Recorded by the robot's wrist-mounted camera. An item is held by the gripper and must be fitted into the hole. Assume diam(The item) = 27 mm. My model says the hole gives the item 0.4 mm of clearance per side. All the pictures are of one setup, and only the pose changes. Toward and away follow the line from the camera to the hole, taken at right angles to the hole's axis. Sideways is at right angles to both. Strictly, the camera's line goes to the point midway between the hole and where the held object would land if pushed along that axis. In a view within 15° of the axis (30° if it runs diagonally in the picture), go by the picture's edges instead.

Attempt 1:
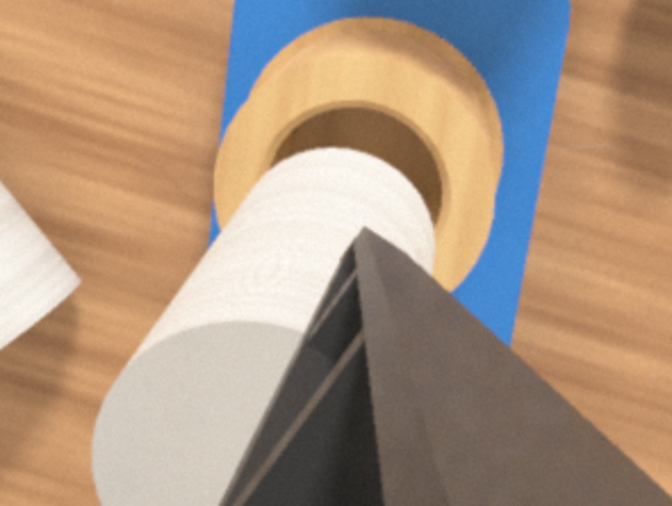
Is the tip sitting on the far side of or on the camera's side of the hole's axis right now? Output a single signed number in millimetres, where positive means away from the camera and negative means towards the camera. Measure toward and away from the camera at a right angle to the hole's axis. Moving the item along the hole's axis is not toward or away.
0.0
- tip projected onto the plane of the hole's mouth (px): [354, 195]

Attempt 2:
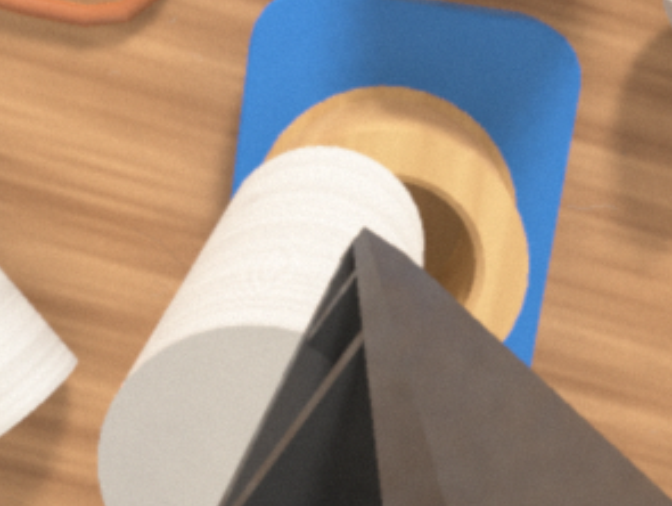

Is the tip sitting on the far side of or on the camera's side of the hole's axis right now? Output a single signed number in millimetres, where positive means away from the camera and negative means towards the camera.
-9.9
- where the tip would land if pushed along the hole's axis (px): [328, 205]

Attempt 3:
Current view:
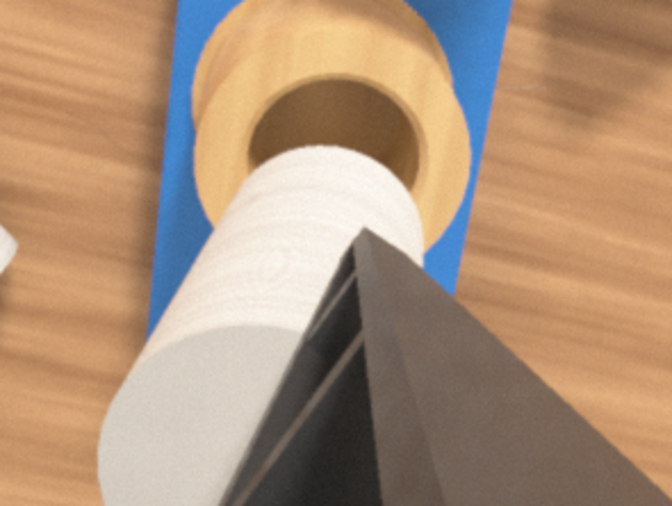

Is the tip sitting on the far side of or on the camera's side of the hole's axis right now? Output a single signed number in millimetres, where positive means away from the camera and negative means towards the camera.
-0.4
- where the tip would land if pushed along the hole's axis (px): [314, 164]
